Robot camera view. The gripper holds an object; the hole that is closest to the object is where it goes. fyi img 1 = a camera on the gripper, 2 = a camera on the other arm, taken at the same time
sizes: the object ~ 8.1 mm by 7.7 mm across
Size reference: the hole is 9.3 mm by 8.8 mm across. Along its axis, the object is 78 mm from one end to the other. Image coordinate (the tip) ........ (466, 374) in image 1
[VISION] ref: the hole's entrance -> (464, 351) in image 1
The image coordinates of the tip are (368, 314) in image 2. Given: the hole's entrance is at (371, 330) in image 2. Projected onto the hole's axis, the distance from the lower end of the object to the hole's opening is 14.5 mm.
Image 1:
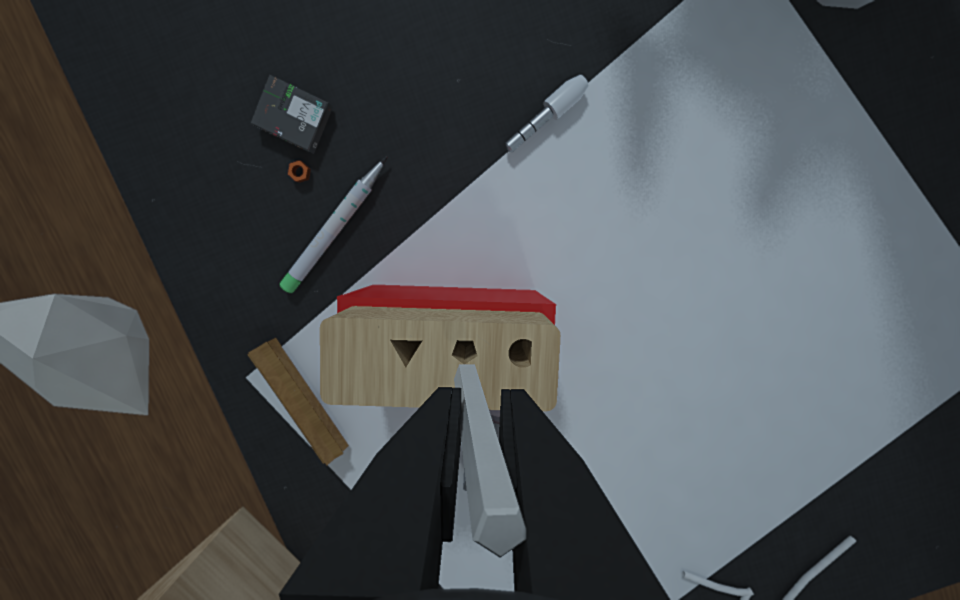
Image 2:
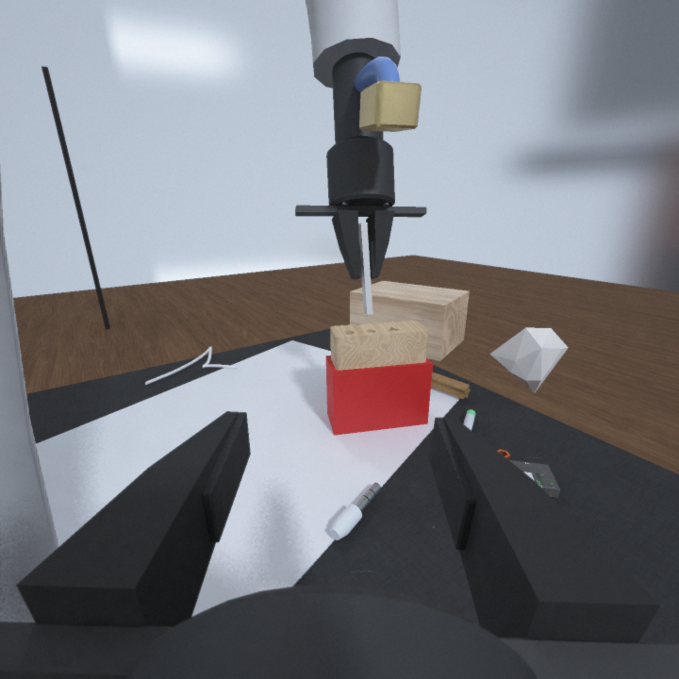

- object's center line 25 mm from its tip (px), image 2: (367, 286)
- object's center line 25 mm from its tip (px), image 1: (472, 402)
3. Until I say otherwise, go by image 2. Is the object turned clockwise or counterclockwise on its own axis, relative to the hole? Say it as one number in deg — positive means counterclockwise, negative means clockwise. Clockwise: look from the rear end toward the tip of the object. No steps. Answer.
1
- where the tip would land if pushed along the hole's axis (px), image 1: (467, 362)
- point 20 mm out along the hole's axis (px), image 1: (463, 366)
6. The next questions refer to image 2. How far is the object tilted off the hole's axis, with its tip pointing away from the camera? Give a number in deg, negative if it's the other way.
1
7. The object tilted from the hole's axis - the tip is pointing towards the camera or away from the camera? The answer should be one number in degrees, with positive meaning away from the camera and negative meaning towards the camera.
1
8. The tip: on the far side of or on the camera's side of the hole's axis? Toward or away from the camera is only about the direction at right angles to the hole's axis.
far side
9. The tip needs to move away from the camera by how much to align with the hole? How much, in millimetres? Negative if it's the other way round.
-4
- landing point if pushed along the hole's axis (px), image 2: (368, 329)
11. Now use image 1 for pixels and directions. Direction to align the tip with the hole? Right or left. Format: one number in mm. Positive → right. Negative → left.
-1
